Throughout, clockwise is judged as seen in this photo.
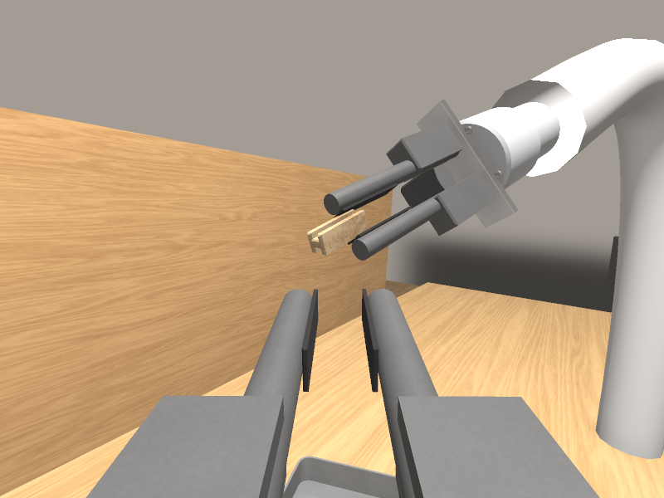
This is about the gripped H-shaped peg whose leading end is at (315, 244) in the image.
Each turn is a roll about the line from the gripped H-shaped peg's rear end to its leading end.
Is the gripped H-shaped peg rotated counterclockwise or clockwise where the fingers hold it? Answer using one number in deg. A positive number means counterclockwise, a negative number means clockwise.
-31
